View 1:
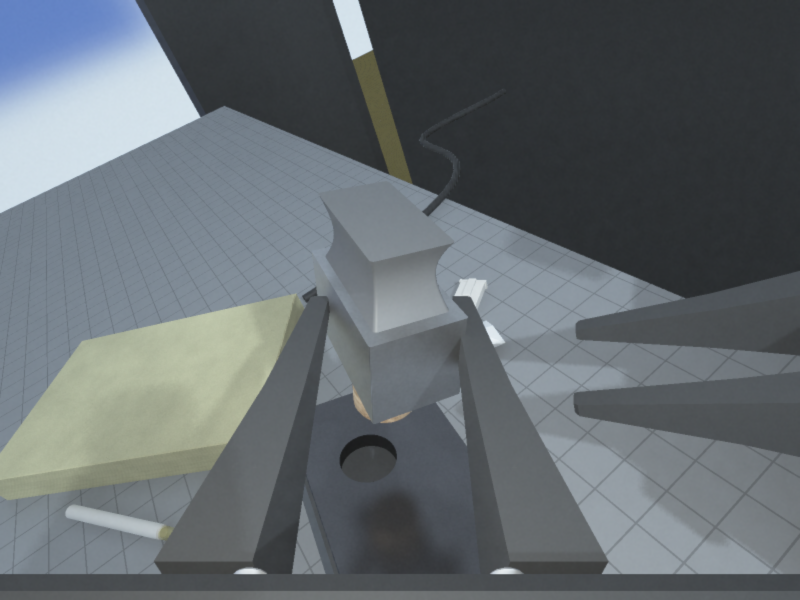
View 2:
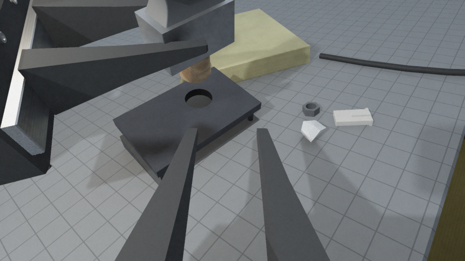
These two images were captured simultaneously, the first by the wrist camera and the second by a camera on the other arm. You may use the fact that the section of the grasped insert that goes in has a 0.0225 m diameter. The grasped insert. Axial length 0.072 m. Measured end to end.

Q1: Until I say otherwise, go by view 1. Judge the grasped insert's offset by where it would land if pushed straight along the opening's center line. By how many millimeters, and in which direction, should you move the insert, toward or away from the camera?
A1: 2.9 mm away from the camera

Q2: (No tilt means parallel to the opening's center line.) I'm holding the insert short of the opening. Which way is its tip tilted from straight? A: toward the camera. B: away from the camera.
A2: B

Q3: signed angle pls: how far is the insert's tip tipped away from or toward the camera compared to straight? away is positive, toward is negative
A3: +3°

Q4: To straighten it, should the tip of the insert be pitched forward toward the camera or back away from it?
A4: The tip should be pitched forward toward the camera.

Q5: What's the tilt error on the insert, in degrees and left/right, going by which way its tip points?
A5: 2° left

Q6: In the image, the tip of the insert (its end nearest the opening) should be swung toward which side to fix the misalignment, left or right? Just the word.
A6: right

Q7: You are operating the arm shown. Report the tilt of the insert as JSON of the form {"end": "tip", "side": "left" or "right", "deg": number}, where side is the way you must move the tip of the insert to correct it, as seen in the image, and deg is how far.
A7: {"end": "tip", "side": "right", "deg": 2}

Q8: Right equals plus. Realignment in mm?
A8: -8.5 mm

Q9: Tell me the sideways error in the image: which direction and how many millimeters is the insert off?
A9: Right, 8.5 mm

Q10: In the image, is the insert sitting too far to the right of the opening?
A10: Yes
